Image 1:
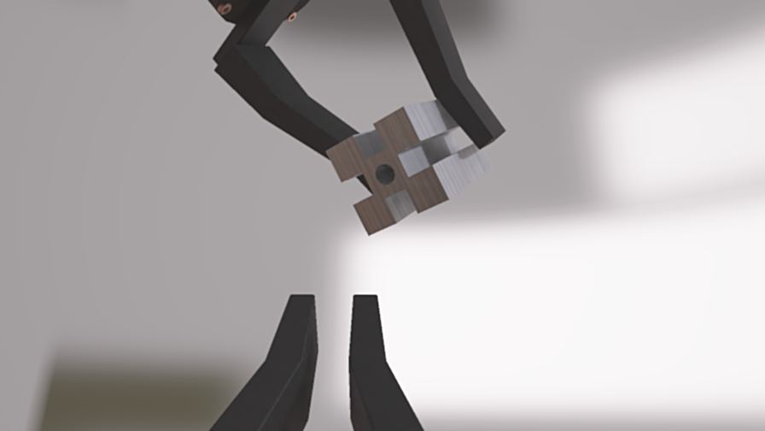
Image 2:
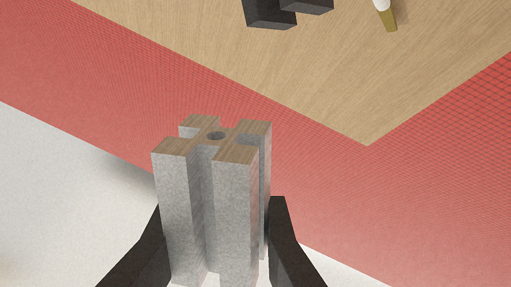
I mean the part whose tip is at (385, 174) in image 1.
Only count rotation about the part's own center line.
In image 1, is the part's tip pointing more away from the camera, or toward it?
toward
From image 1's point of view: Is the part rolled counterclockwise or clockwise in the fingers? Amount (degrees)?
clockwise, 14°
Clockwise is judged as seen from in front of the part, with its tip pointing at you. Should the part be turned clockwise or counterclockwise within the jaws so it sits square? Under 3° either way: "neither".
counterclockwise
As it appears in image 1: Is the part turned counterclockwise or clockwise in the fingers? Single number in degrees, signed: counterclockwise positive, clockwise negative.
-14
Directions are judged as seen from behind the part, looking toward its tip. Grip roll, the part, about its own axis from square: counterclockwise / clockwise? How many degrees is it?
counterclockwise, 14°
